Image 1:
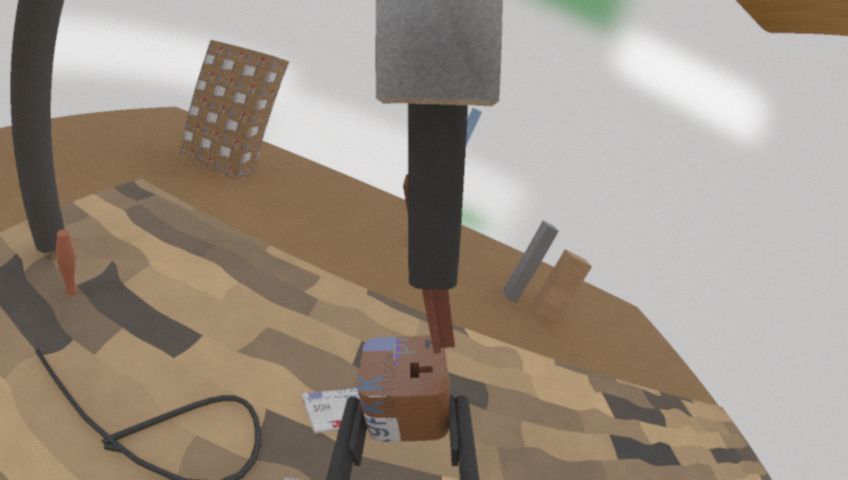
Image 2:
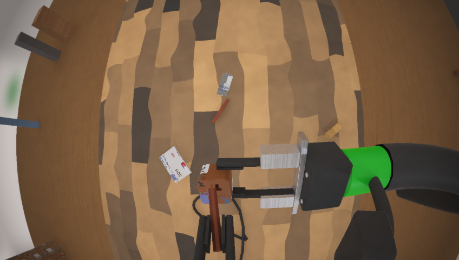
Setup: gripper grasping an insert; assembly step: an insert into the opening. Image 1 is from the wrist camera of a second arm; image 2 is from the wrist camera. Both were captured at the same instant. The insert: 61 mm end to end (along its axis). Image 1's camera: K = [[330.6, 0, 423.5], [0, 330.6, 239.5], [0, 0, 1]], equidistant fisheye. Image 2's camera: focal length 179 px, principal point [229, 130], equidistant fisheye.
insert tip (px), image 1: [444, 345]
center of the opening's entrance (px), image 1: [421, 369]
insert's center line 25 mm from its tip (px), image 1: [436, 292]
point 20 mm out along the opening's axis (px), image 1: [418, 326]
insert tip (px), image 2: [212, 187]
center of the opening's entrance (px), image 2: [217, 187]
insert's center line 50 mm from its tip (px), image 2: [216, 235]
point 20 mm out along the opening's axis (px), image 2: [214, 202]
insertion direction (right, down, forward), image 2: [0.05, -0.38, 0.93]
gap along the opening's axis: 9 mm
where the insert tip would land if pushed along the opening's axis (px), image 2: [213, 180]
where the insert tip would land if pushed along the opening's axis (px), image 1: [444, 364]

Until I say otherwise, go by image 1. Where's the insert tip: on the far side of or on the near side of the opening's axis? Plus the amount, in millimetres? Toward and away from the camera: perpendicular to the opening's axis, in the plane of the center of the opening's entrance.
far side, 2 mm

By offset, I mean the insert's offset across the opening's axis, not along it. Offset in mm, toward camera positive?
-2 mm

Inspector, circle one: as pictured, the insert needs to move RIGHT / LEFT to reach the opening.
Left

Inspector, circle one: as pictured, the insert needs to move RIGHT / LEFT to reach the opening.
Left

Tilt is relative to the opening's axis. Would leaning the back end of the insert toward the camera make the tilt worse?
Yes

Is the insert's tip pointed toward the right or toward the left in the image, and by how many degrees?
Toward the right, 5°

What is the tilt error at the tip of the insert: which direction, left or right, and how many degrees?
Right, 5°

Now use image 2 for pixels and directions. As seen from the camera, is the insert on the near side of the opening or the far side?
near

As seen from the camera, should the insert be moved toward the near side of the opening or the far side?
far
